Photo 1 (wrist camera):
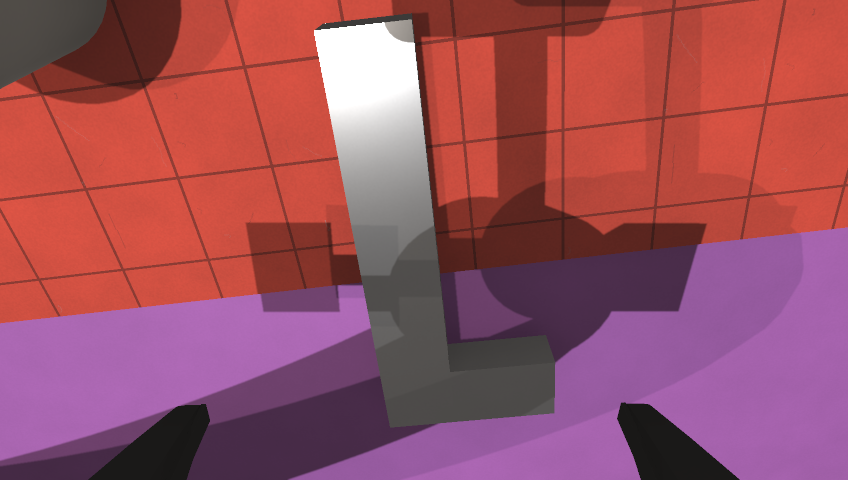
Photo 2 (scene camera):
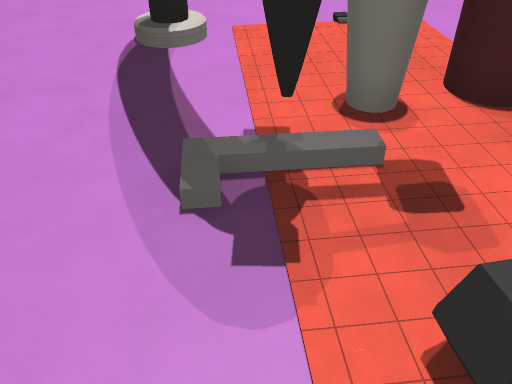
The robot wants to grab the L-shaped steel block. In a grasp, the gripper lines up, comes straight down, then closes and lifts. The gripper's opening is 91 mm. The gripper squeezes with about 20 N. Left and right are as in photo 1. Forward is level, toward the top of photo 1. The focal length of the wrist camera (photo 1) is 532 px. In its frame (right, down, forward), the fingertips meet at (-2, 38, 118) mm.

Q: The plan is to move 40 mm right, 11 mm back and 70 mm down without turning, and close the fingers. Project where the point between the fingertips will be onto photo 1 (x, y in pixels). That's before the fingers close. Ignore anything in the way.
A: (530, 279)

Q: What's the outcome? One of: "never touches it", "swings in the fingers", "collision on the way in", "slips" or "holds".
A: collision on the way in

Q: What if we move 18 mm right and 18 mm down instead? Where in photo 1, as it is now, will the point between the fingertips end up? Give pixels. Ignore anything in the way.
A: (487, 355)

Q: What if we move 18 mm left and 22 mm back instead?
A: (341, 477)

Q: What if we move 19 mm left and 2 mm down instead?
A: (328, 405)

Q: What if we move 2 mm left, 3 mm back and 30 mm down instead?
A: (408, 336)

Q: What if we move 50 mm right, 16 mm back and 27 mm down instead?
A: (590, 377)

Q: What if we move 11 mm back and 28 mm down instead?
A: (415, 364)

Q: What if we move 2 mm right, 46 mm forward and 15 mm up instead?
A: (424, 271)
